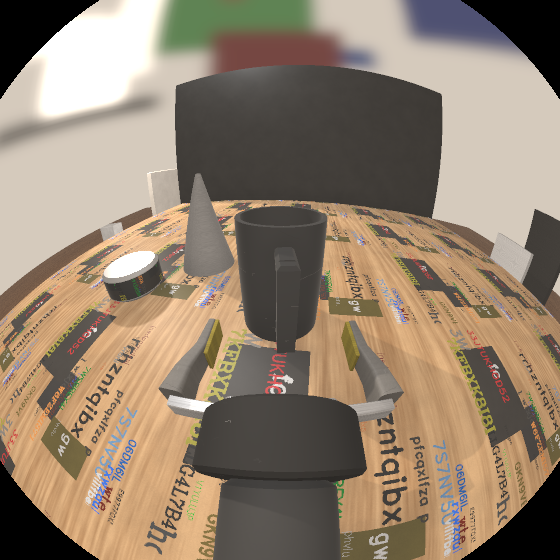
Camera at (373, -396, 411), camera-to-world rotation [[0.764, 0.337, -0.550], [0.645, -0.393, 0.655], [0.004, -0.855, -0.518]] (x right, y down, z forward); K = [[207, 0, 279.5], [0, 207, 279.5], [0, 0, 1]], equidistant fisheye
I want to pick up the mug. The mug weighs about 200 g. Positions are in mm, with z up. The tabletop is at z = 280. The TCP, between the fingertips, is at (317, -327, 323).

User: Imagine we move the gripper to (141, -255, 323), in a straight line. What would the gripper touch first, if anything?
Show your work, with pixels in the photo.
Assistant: Path of the gripper's tip: (282, 330) to (215, 236)
Height above the table: 43 mm to 43 mm
After 42 mm, a finger hits the mug at (308, 287).
Answer: The mug

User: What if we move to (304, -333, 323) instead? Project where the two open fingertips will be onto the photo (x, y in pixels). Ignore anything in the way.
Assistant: (202, 321) and (319, 325)

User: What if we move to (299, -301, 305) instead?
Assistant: (237, 316) and (333, 317)
